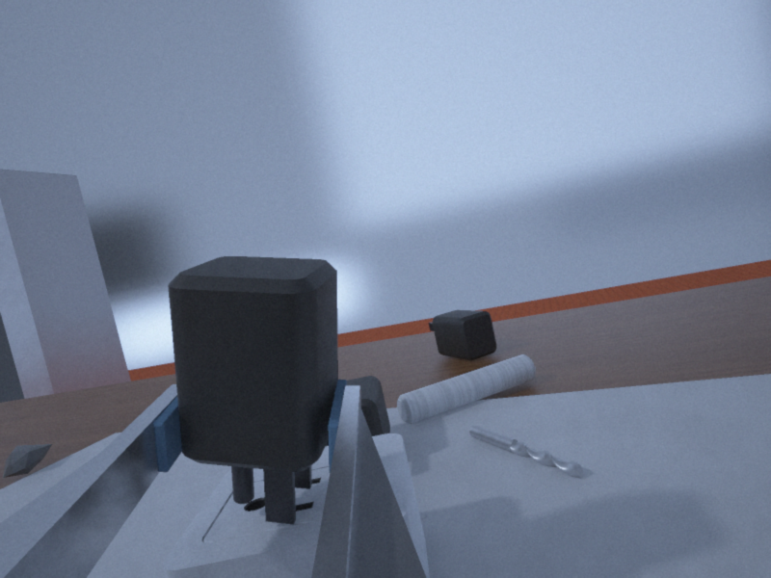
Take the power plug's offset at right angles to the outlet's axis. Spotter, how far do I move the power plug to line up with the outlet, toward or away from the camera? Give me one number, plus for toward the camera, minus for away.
-5.8 mm
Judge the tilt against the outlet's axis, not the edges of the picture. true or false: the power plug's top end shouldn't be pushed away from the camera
false
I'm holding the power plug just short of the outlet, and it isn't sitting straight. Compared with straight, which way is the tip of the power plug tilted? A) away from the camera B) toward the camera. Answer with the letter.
A
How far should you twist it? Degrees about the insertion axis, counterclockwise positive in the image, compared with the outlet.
+8.2
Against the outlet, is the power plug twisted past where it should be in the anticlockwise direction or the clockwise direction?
clockwise
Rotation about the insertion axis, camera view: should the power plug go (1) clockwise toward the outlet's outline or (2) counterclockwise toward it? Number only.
2
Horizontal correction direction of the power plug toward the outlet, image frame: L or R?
R
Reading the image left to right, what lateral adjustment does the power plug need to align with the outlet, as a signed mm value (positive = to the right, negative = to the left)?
+2.8 mm
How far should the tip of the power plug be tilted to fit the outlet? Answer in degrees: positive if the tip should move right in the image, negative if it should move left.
+9.6°
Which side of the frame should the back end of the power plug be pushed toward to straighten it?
Left
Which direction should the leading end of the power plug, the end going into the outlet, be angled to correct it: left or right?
right
